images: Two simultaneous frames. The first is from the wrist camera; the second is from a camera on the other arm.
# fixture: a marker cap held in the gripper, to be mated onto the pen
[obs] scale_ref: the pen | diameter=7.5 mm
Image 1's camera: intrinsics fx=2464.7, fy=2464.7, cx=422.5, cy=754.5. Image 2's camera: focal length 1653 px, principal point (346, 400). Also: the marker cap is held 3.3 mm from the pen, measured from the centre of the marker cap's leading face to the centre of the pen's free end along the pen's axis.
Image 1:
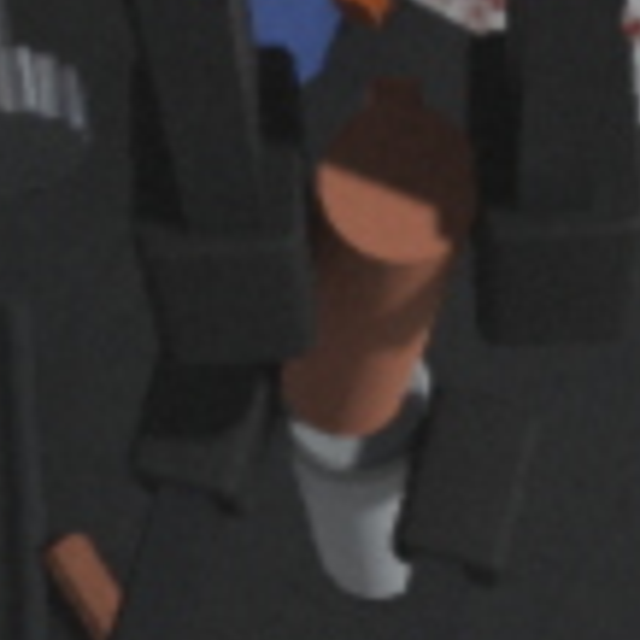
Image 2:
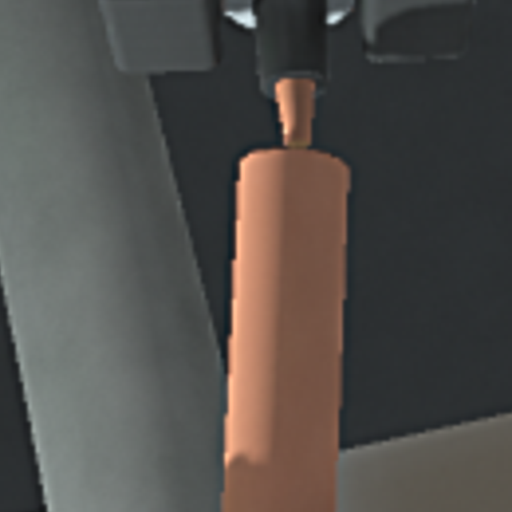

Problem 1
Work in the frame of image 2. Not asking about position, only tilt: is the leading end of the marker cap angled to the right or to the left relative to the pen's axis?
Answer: right
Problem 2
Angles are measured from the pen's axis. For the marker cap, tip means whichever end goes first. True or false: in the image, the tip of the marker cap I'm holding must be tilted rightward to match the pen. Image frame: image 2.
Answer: False
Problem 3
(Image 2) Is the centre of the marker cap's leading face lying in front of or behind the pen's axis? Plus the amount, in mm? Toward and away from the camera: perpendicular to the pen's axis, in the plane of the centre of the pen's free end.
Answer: 2.7 mm in front
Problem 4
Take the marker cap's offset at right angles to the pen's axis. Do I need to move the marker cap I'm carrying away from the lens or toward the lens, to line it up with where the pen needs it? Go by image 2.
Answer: I need to move it away from the lens.
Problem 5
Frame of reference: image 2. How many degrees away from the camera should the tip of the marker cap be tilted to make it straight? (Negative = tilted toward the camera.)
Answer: 2°
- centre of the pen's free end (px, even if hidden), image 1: (347, 355)
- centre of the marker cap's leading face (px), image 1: (343, 378)
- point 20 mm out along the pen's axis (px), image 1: (338, 295)
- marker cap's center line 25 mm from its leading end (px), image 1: (367, 298)
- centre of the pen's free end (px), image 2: (298, 143)
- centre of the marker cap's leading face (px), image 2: (294, 165)
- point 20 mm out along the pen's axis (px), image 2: (310, 343)
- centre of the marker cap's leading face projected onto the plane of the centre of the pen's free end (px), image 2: (292, 132)
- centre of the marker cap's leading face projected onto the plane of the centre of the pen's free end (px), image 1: (345, 387)
